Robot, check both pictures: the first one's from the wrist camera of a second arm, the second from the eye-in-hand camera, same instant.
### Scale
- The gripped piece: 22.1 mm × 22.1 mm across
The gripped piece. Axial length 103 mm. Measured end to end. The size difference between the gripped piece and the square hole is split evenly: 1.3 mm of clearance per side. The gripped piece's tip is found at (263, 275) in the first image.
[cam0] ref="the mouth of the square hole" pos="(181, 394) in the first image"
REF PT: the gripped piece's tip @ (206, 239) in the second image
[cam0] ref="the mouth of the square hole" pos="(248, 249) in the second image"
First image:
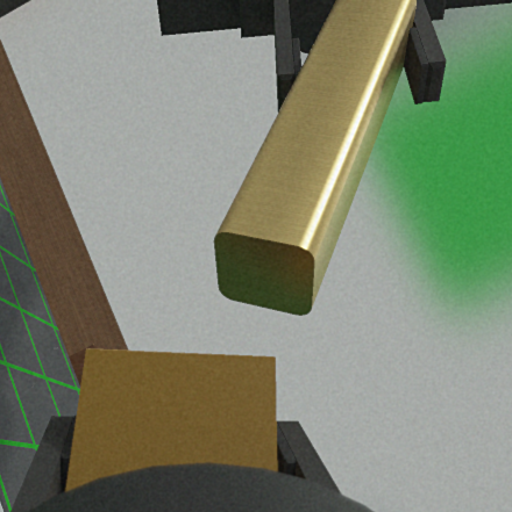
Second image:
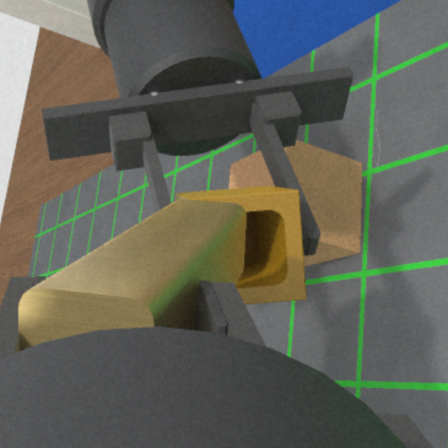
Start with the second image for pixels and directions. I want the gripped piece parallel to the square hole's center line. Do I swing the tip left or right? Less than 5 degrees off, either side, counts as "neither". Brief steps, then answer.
Tip at (206, 239)
50 mm back along its center line: (164, 280)
If it were straight, that would be at (237, 262)
The difference has a component of 71.4 px left
At about 4.53 px/mm, that's 71.4 / 4.53 = 15.8 mm
Its tail end leans asin(15.8 / 50) = 18° that way, so its tip points right
Final answer: Left
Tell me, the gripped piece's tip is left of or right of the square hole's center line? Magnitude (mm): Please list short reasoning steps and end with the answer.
Tip at (206, 239), square hole at (248, 249)
Gap along the axis ≈ 26.2 mm
Pushed straight in, it lands at (195, 230)
Its miss has a component of 53.2 px left
Scale that way ≈ 3.1 px/mm
Offset = 53.2 / 3.1 = 17.2 mm
Final answer: Left, 17.2 mm
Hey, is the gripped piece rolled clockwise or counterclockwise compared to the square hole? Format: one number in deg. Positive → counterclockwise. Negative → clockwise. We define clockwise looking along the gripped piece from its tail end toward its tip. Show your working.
Across its tip, its midline runs from (168, 235) to (245, 242)
Matched to the square hole, that would run from (168, 240) to (245, 237)
So it's rolled about 7° clockwise
Final answer: -7
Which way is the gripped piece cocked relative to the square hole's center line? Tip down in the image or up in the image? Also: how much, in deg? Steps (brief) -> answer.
Tip at (206, 239)
50 mm back along its center line: (164, 280)
If it were straight, that would be at (237, 262)
The difference has a component of 20.2 px down in the image
At about 4.51 px/mm, that's 20.2 / 4.51 = 4.5 mm
Its tail end leans asin(4.5 / 50) = 5° that way, so its tip points up in the image
Final answer: Up, 5 degrees
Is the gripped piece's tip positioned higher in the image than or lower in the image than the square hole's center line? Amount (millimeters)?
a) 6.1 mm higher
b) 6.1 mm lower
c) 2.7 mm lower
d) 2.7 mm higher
a
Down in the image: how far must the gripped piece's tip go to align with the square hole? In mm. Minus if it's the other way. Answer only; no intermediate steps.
6.1
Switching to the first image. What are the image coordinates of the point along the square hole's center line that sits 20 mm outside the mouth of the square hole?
(186, 314)
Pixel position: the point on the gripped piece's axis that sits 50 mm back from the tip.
(325, 135)
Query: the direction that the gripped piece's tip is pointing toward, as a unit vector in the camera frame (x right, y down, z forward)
[-0.39, 0.77, -0.51]
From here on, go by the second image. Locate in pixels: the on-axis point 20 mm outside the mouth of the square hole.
(261, 257)
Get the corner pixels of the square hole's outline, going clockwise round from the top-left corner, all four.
(207, 214), (283, 208), (288, 284), (213, 290)
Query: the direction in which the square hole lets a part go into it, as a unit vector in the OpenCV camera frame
[-0.01, -0.04, 1.00]
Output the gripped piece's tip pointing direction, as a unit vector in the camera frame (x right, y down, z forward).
[0.31, -0.13, 0.94]
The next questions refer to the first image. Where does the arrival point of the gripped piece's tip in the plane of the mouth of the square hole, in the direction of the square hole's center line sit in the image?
(264, 381)
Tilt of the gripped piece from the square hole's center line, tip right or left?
Left
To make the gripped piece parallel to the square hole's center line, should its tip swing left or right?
Right
